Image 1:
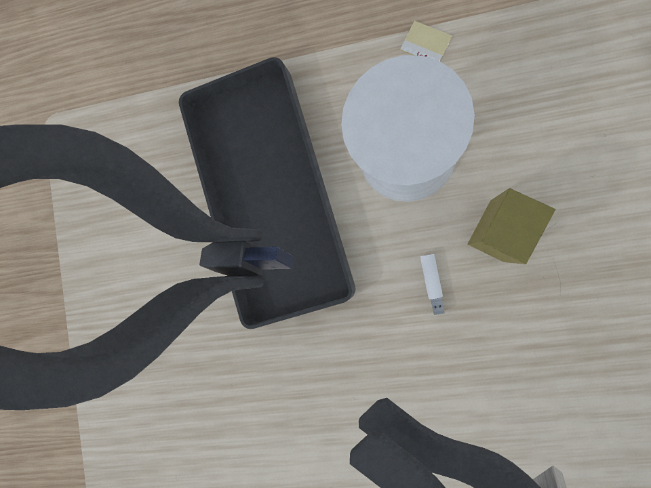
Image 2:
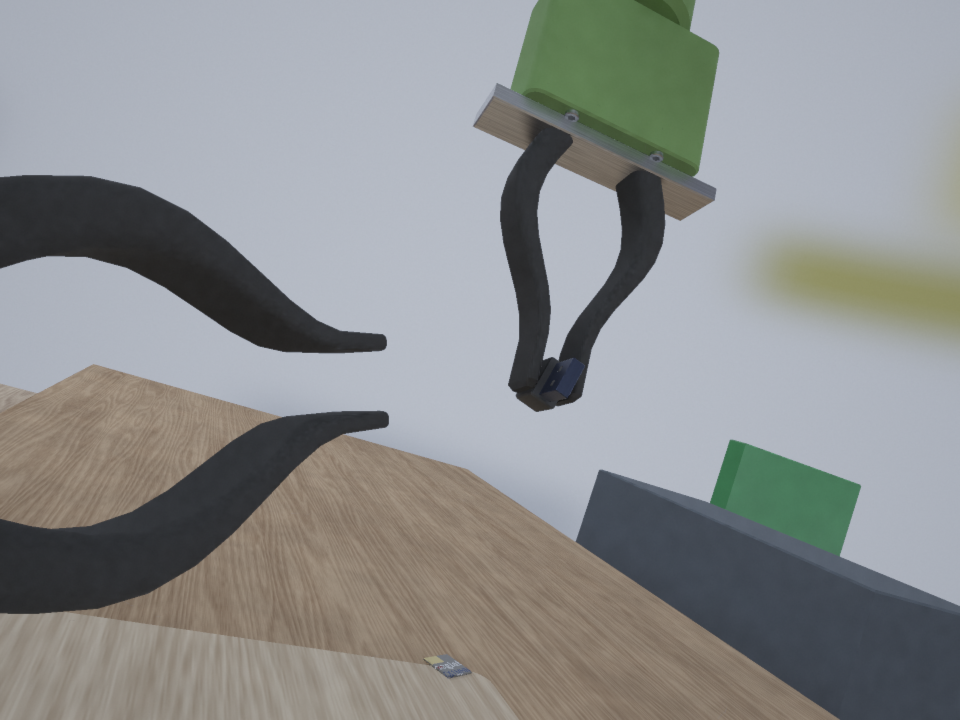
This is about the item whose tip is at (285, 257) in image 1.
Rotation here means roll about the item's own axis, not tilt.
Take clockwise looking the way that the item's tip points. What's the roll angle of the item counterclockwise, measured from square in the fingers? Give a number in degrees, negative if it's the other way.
16
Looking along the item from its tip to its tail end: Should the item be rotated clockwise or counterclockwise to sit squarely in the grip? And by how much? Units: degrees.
16° counterclockwise
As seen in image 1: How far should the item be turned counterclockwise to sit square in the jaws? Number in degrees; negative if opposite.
16
